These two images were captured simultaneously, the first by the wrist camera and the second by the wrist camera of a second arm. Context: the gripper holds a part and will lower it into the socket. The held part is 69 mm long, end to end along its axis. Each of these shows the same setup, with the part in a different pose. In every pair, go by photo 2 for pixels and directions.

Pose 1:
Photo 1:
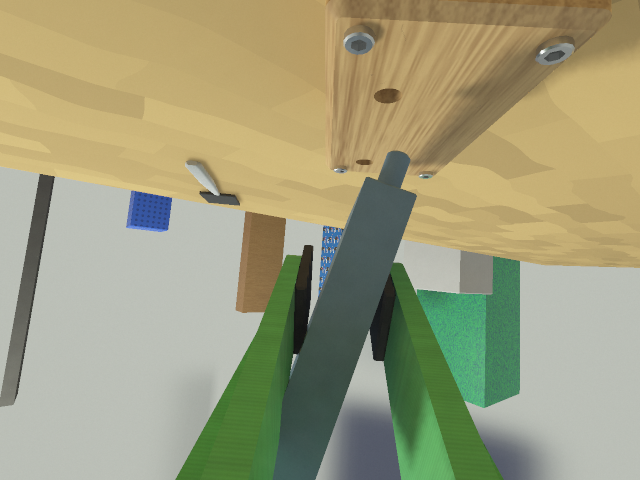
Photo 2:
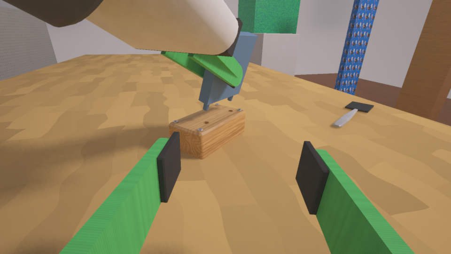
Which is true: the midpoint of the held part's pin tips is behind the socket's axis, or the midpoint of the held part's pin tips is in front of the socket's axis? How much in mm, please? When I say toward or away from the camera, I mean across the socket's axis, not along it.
6 mm behind
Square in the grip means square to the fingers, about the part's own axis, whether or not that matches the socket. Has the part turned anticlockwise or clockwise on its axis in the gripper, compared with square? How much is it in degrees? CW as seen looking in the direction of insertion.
0°
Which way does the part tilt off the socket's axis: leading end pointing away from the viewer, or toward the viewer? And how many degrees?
9° away
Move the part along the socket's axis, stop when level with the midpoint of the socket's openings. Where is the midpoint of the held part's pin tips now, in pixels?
(218, 114)
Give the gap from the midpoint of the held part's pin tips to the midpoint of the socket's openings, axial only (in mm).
10

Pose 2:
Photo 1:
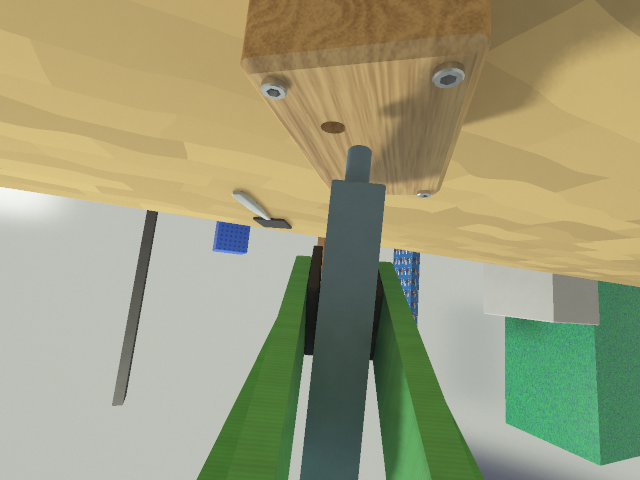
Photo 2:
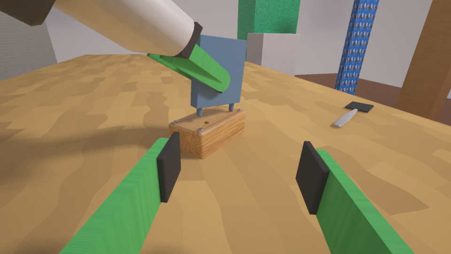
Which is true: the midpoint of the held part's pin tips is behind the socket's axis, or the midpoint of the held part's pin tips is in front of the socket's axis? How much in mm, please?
0 mm
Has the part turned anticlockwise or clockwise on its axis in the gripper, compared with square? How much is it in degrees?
0°
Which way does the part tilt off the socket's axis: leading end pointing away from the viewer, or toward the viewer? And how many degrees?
2° toward
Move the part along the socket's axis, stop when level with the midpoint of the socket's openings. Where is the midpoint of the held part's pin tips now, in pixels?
(216, 116)
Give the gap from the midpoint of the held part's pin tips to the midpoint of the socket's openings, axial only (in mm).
4
